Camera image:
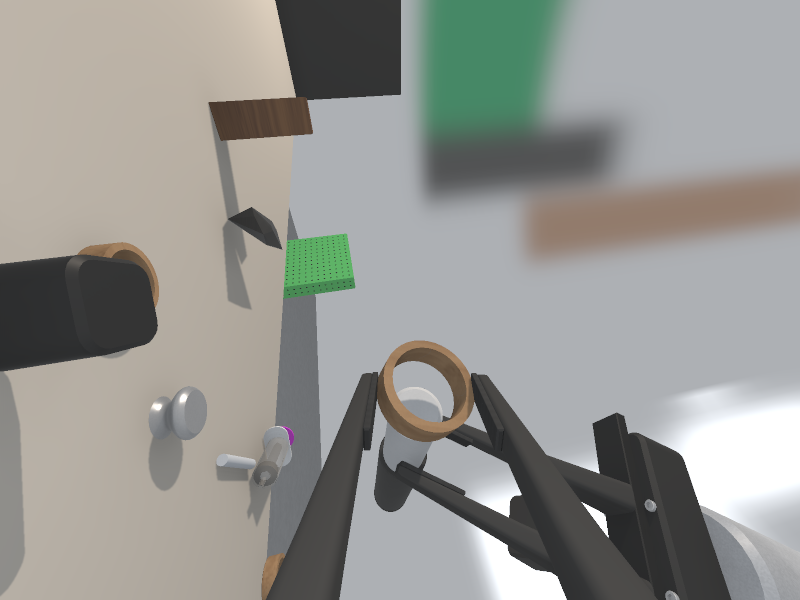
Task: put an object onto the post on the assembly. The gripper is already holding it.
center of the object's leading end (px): (420, 394)
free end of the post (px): (416, 409)
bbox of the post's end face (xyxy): [394, 389, 438, 432]
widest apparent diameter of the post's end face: 46 px
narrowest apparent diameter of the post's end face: 42 px
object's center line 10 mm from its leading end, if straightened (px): (423, 381)
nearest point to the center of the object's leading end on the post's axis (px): (420, 399)
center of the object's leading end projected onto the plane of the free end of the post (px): (416, 405)

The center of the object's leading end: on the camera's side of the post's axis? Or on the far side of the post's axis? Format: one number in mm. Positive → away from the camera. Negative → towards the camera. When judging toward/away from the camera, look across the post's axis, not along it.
1.9

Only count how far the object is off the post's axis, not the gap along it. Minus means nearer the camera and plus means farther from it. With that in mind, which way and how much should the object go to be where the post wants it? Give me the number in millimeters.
-1.9 mm

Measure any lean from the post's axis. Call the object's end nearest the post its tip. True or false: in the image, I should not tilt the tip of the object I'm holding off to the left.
True

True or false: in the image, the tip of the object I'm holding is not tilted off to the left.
False
